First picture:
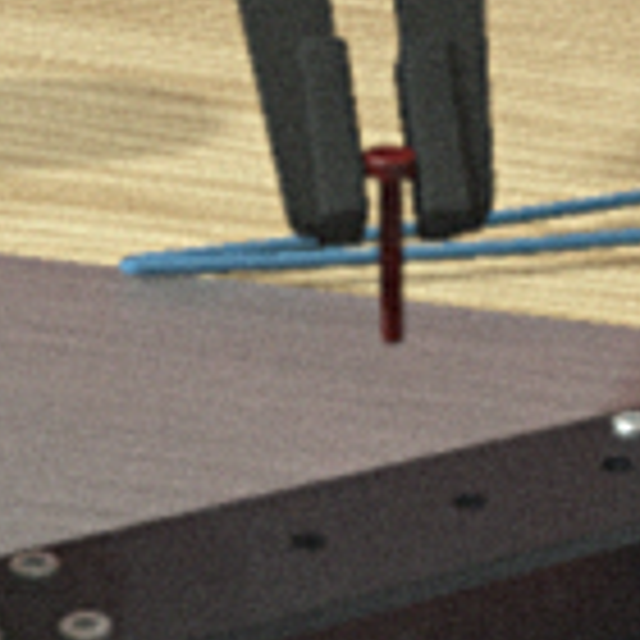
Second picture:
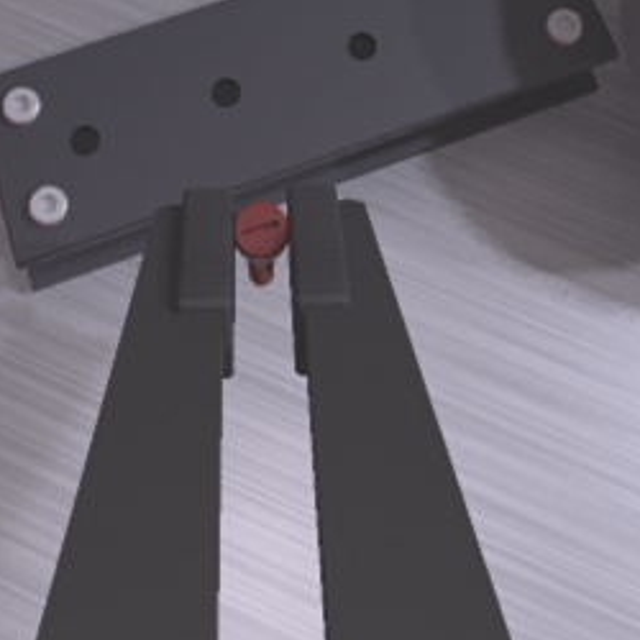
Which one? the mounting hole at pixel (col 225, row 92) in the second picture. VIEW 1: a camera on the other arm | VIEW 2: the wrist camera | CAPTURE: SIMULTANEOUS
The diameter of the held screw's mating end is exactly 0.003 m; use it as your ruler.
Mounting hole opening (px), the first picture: (469, 501)
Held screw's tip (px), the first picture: (392, 339)
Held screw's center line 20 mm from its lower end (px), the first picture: (389, 166)
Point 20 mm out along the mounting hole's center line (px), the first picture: (470, 325)
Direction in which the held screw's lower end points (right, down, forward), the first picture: [-0.08, 0.85, 0.52]
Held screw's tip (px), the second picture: (261, 273)
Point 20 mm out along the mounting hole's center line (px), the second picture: (221, 37)
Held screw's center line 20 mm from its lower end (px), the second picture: (260, 232)
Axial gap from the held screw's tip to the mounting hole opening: 8.2 mm
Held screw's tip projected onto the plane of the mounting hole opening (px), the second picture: (261, 287)
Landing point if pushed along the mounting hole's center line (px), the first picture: (393, 406)

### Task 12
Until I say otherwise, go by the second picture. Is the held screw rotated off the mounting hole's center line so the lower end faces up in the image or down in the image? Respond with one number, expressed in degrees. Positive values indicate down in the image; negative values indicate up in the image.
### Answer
0

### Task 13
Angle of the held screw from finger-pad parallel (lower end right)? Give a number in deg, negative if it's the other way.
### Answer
0

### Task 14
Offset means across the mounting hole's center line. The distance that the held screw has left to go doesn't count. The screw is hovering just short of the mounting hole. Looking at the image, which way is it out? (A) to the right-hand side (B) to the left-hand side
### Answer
A

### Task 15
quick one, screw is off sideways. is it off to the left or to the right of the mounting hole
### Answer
to the right

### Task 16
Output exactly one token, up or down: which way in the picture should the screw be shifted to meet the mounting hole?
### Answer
up

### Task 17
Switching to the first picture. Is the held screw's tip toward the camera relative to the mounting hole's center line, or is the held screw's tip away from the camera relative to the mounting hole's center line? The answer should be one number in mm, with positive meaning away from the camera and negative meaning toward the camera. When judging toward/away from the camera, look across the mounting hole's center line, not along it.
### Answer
22.5

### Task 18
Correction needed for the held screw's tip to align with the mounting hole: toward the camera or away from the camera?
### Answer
Toward
